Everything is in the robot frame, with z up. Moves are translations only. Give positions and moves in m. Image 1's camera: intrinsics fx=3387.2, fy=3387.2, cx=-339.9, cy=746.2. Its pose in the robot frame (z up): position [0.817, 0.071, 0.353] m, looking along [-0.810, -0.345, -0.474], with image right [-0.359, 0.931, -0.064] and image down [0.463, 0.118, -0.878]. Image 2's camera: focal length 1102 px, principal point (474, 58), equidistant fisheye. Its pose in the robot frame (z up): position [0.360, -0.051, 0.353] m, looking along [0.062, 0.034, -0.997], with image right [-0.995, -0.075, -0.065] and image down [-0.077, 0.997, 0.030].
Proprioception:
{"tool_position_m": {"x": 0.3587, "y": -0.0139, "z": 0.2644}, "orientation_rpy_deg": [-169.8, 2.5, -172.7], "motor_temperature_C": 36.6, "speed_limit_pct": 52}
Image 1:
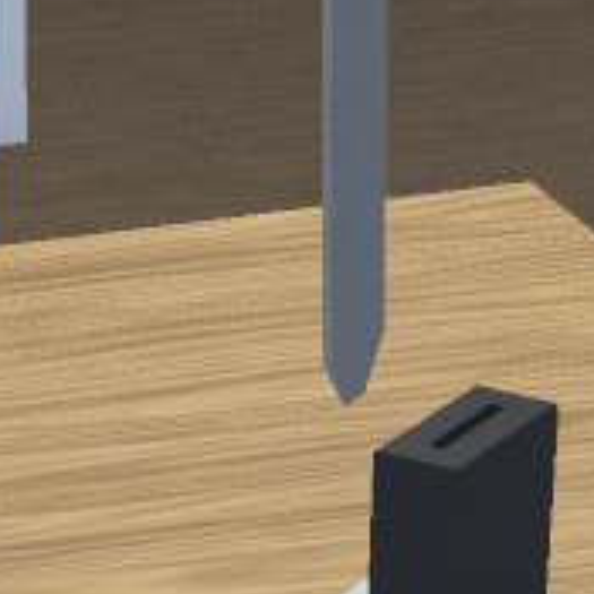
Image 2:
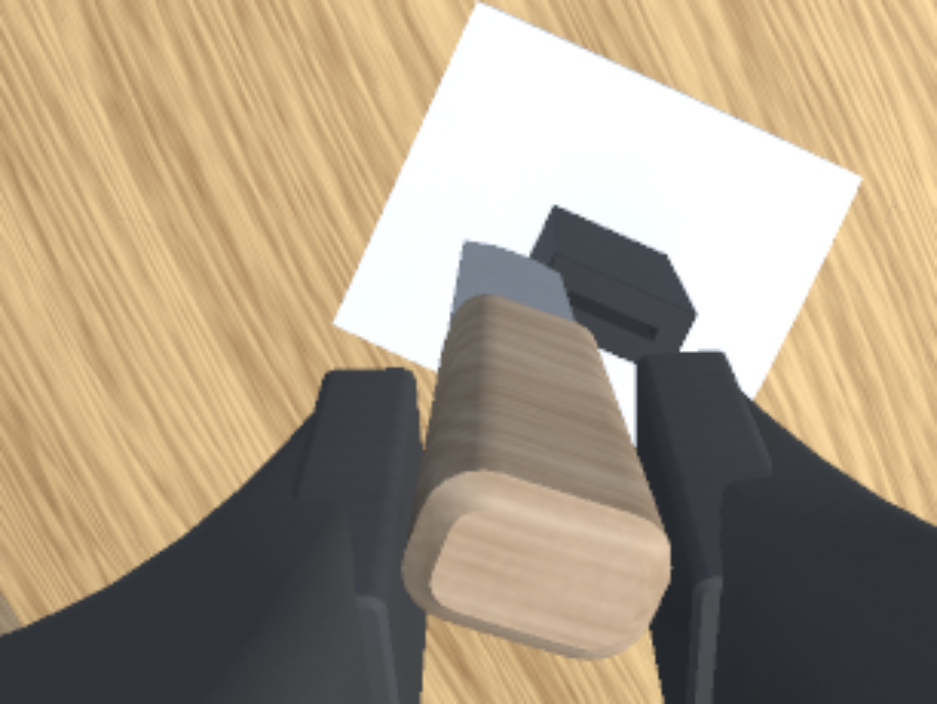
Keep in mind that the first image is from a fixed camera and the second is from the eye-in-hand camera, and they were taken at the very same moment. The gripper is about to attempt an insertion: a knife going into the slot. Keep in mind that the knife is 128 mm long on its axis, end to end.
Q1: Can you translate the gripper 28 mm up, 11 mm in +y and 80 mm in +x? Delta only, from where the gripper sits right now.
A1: {"x": 0.0800, "y": 0.0110, "z": 0.0280}

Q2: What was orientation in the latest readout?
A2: [-169.8, 2.5, -172.7]
